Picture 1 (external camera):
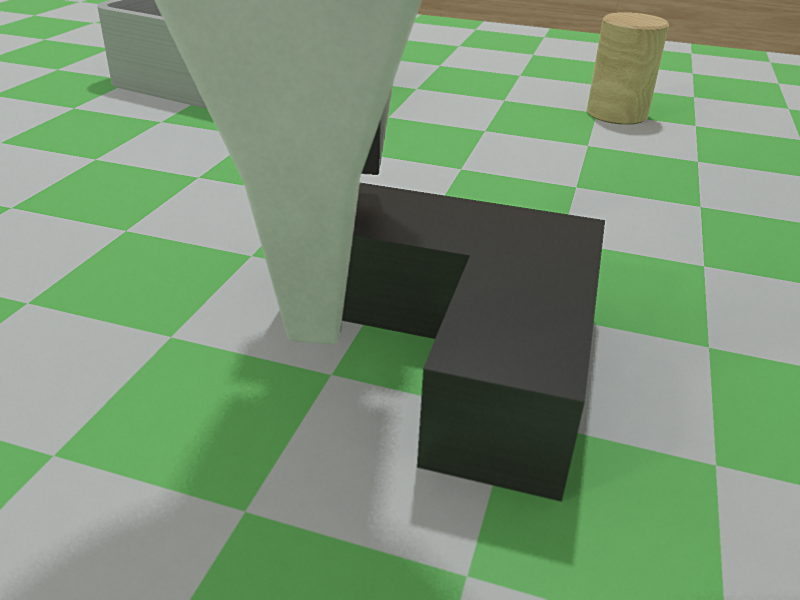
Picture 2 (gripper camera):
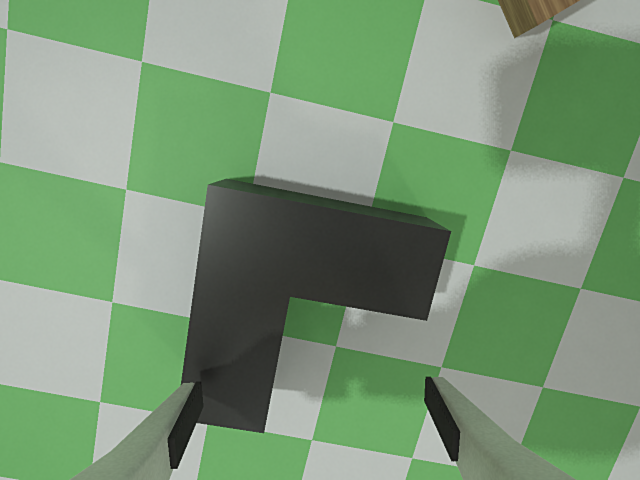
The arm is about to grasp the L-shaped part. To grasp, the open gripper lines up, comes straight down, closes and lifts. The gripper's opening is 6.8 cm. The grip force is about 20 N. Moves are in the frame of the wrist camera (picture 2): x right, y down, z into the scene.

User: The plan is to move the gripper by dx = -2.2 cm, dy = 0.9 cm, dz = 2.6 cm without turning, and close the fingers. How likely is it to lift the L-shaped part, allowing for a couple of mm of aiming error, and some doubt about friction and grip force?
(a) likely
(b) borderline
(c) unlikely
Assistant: a

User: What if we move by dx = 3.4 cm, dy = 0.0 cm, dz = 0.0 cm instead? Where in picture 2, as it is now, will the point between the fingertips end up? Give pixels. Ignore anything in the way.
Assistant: (424, 391)

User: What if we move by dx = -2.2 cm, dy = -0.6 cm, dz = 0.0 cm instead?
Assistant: (240, 371)

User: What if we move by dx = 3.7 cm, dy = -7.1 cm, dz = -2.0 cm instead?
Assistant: (457, 145)

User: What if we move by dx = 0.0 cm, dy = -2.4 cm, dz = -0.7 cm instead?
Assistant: (313, 317)

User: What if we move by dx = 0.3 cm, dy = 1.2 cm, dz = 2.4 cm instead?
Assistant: (323, 399)

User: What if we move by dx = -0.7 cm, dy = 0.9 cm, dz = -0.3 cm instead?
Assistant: (291, 425)
